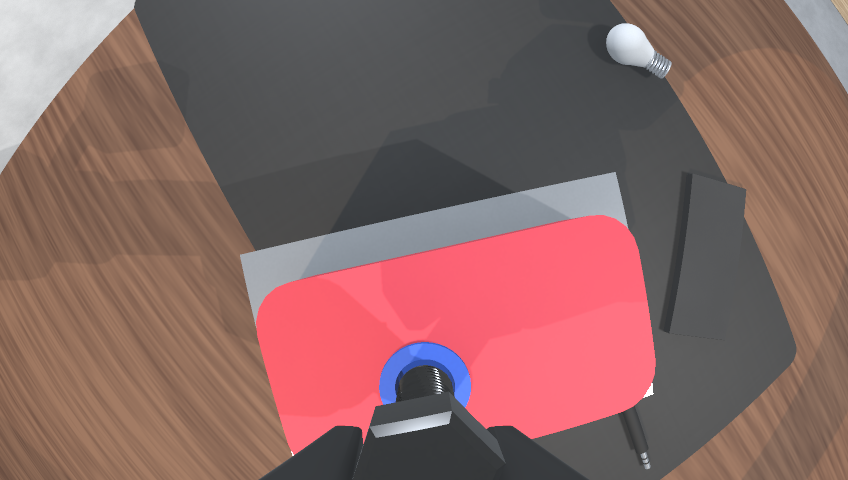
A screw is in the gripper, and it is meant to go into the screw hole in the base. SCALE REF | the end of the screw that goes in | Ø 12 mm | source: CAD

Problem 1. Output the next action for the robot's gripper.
It's lined up and straight, so slide it straight in.
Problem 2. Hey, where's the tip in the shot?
(425, 390)
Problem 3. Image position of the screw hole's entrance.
(425, 387)
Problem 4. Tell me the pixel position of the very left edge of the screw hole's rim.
(395, 388)
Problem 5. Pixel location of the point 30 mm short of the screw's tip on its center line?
(425, 450)
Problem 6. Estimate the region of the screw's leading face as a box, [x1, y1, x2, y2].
[398, 364, 452, 414]
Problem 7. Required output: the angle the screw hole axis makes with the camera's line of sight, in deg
18°
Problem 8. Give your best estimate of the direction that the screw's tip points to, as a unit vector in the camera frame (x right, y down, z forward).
[0.00, 0.01, 1.00]
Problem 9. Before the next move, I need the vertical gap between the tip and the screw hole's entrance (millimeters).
1.4 mm
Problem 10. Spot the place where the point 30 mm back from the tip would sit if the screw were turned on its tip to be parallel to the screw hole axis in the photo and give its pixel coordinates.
(425, 449)
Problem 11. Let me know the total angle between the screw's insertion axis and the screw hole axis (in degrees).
0°
